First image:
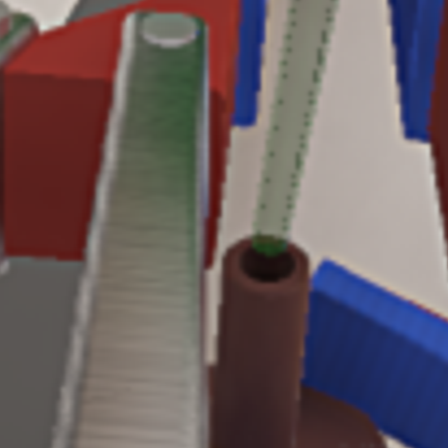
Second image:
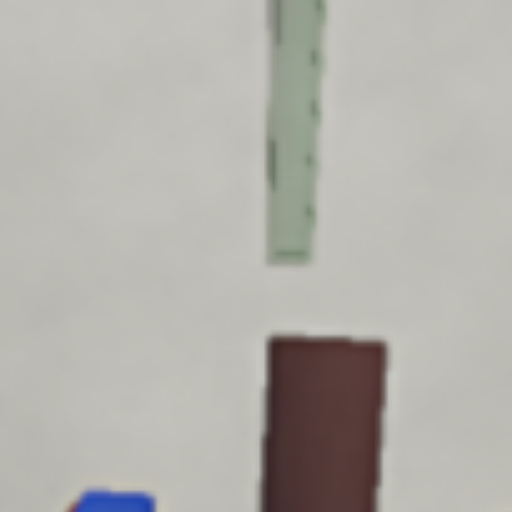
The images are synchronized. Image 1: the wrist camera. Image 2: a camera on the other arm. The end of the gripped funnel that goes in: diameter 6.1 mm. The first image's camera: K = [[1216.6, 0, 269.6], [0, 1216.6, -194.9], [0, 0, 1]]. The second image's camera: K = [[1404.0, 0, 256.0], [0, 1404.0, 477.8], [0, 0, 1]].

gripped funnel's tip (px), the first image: (268, 241)
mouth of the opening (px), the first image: (267, 262)
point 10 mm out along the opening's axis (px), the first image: (272, 201)
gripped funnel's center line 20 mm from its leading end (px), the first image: (292, 117)
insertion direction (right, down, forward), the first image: [-0.07, 0.95, 0.32]
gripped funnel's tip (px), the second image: (289, 262)
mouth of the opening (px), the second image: (328, 337)
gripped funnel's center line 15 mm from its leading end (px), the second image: (294, 109)
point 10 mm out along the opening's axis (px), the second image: (334, 238)
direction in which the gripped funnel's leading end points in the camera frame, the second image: [-0.03, 0.98, 0.22]
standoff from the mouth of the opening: 7.3 mm
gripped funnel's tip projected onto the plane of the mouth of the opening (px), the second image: (285, 335)
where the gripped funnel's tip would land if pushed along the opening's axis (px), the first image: (265, 286)

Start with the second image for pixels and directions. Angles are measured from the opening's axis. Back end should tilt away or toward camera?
away

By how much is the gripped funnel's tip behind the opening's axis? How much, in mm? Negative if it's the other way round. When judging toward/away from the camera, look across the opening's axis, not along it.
-1.7
